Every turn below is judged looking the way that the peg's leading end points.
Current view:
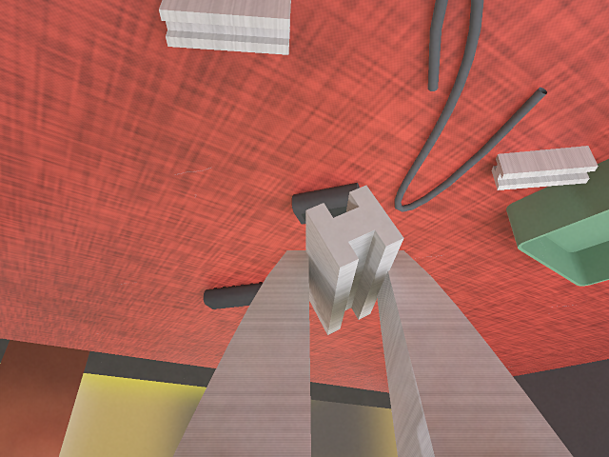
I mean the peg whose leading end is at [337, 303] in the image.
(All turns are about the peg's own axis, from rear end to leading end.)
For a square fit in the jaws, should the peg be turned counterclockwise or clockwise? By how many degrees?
26.3° clockwise
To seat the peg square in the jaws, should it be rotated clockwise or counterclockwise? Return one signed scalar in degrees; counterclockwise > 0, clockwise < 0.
-26.3
